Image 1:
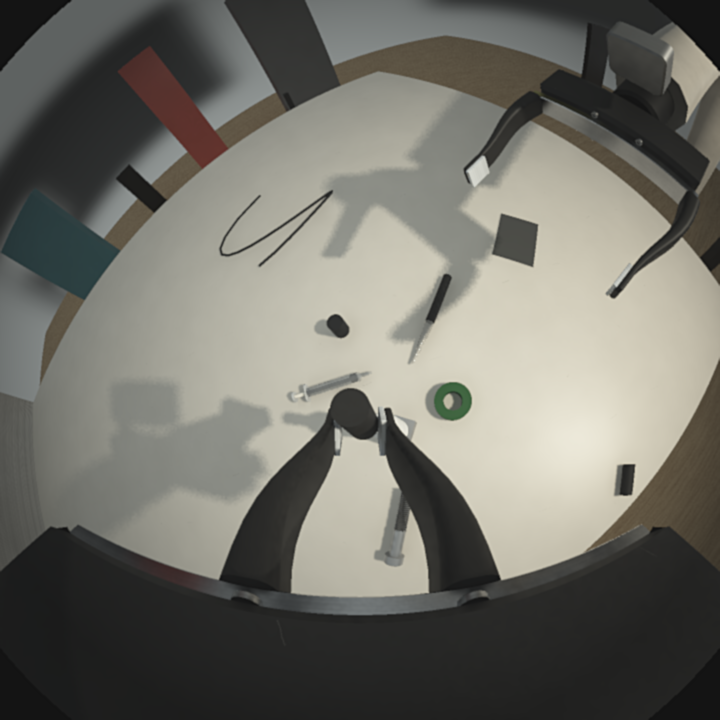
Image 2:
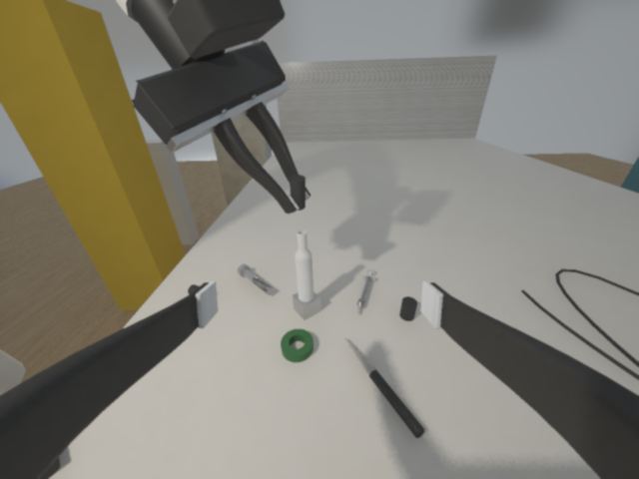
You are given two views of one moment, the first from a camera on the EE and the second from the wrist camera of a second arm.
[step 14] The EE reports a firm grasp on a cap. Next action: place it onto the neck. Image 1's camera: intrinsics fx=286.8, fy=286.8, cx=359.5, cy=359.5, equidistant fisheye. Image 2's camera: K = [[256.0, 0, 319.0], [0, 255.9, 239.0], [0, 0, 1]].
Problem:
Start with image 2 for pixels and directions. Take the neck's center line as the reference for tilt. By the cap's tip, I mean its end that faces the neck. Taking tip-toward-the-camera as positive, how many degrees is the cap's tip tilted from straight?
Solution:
-9 degrees
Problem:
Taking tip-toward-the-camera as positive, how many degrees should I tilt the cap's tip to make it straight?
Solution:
9 degrees
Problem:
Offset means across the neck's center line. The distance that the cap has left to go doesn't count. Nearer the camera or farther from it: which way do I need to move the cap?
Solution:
Nearer the camera.
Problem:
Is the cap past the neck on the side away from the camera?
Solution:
Yes
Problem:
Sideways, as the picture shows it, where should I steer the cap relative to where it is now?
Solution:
Further right
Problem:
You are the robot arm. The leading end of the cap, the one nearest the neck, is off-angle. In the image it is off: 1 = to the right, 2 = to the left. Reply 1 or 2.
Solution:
2
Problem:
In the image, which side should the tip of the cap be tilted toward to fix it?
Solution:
Right
